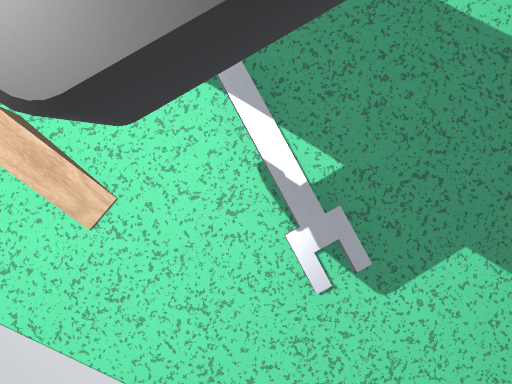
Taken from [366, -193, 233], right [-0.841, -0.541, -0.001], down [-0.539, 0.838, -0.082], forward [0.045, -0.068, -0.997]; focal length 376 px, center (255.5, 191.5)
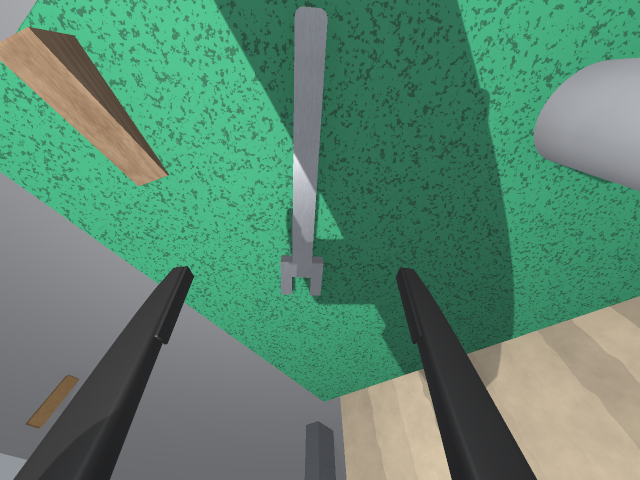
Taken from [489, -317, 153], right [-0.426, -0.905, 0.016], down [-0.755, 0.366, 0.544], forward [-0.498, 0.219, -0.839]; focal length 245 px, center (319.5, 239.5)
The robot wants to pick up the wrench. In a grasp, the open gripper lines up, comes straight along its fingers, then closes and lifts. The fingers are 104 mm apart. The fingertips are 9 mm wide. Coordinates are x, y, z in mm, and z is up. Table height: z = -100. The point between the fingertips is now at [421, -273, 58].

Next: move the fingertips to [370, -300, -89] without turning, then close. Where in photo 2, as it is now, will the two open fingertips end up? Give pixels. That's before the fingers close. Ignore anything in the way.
[300, 206] and [396, 208]

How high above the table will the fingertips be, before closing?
11 mm

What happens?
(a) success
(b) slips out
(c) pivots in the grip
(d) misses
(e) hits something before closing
e

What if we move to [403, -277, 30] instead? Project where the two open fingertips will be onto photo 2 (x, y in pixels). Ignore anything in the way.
[234, 259] and [398, 260]

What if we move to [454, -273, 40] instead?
[161, 201] and [370, 204]
